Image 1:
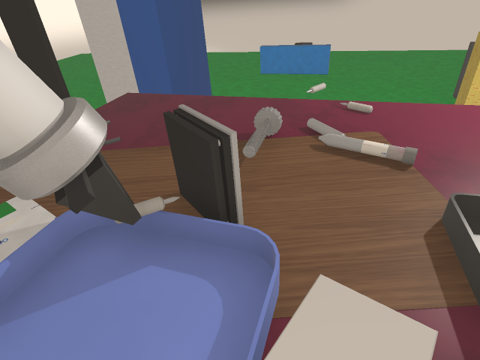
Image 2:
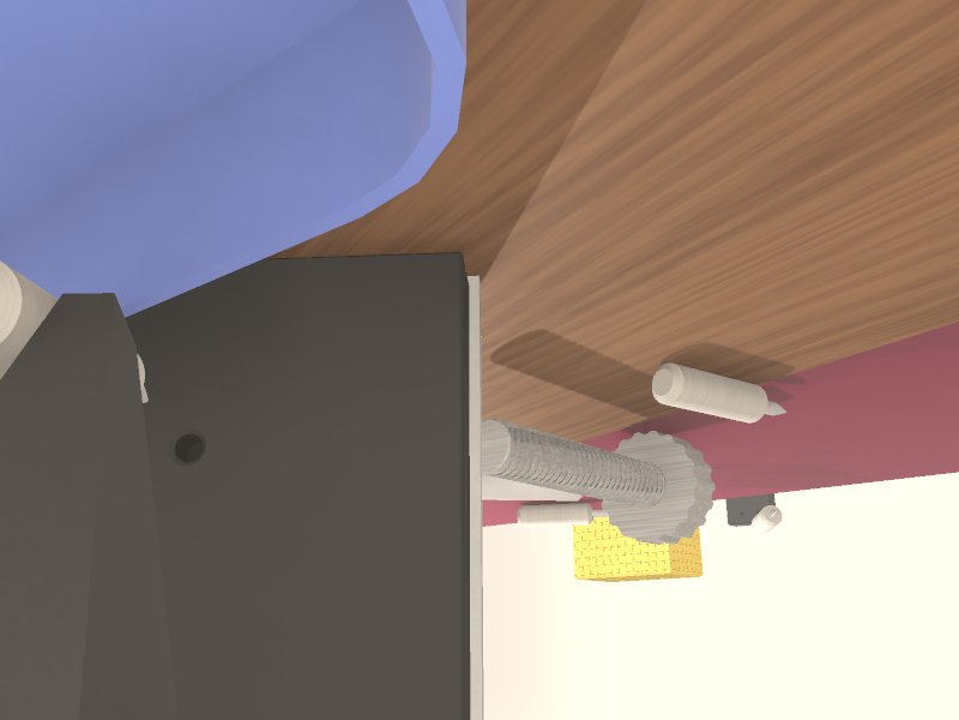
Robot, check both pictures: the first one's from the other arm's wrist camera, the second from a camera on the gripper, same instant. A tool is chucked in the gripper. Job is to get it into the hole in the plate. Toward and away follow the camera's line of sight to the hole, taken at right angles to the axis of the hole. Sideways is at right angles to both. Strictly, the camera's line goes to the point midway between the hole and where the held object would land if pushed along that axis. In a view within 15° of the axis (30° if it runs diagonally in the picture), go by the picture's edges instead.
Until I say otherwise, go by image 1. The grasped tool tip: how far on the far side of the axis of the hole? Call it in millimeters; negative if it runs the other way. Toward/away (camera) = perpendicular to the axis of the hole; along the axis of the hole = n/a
+2
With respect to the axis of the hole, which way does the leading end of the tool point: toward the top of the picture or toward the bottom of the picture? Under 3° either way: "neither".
down
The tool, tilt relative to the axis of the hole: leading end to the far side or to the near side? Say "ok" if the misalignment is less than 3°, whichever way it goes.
ok
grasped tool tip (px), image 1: (180, 197)
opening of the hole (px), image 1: (197, 185)
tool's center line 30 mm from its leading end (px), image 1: (144, 208)
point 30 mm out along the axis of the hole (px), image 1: (166, 199)
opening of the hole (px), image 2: (187, 446)
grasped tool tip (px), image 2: (146, 400)
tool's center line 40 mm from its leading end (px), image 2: (23, 335)
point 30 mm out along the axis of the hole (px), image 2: (109, 403)
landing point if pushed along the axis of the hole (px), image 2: (188, 426)
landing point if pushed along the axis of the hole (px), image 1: (198, 189)
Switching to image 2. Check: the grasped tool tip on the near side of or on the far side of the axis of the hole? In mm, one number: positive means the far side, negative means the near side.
+2
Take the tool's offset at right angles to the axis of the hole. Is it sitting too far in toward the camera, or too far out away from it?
Too far out away from it
